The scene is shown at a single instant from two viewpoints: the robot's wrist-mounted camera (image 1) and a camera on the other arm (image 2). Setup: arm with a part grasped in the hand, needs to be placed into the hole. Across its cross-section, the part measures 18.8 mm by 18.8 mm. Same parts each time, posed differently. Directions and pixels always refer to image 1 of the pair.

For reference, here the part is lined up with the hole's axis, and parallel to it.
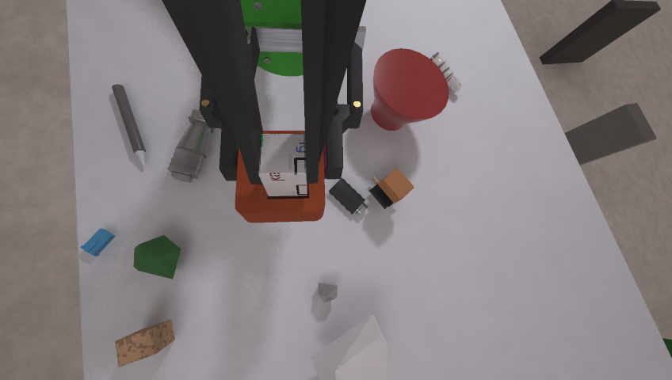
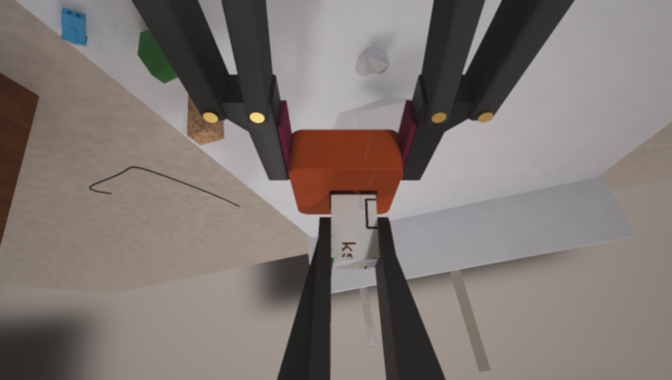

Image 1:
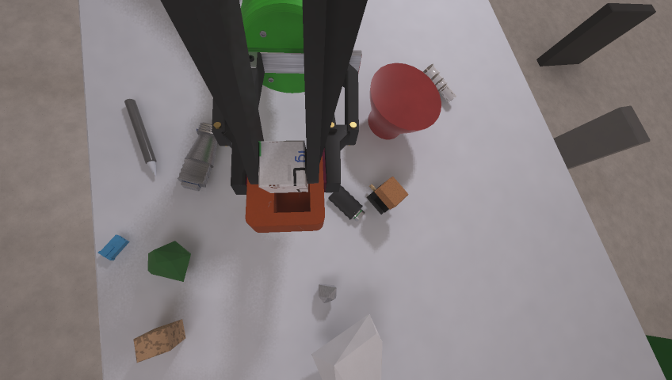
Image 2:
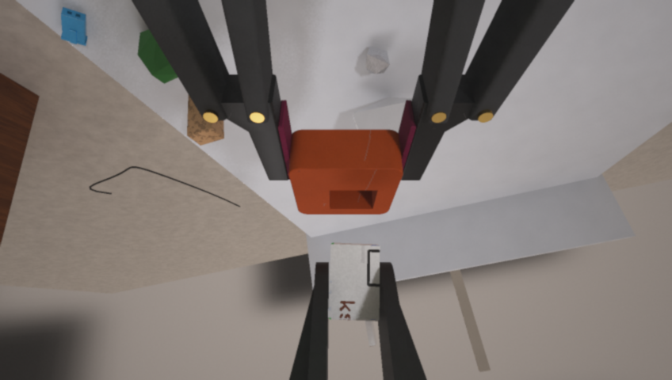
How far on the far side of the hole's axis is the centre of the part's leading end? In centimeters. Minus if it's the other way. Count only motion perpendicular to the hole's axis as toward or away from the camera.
+0.38
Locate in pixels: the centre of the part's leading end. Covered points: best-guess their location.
(289, 174)
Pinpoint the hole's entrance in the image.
(292, 195)
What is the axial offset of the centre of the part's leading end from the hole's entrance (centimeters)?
2.16

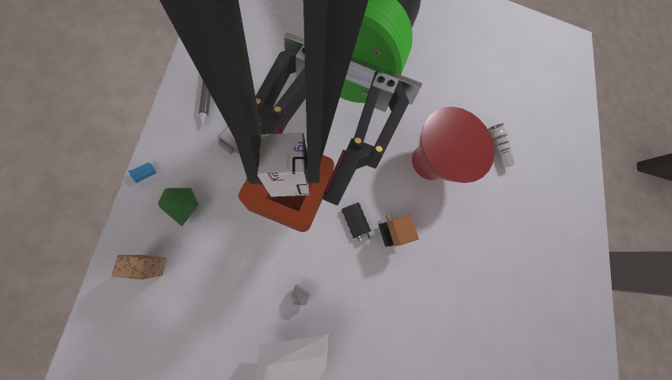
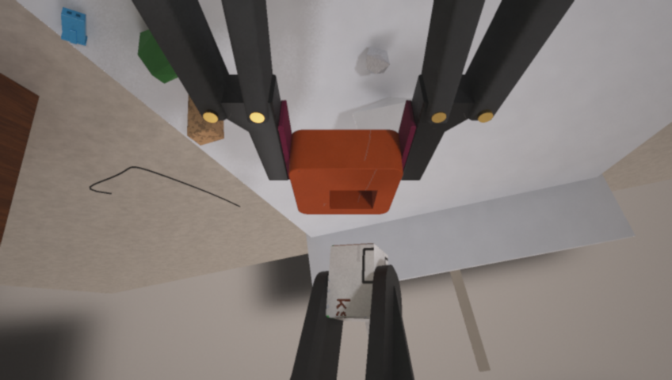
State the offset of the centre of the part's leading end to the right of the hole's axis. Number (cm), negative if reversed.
+0.14
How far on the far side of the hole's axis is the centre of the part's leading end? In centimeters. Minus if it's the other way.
-0.28
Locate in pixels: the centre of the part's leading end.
(290, 178)
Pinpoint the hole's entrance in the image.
(289, 189)
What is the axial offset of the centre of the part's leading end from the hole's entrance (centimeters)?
2.23

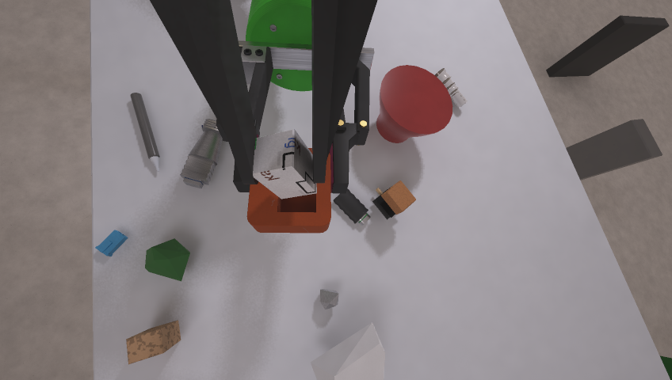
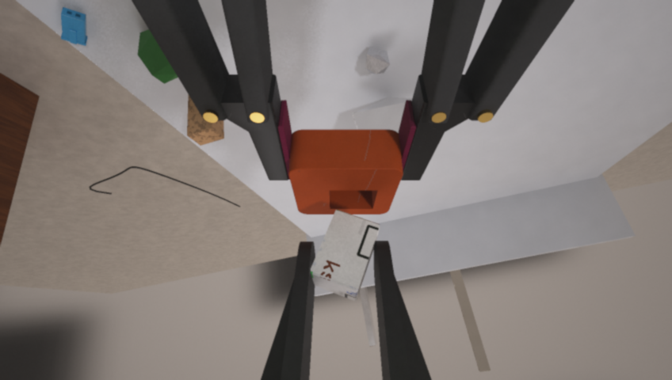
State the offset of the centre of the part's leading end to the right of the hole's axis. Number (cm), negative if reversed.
+0.21
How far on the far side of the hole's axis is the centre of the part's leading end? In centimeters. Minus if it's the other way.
+0.28
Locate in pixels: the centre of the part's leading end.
(299, 179)
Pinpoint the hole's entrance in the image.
(297, 194)
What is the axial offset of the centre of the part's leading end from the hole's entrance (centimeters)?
1.31
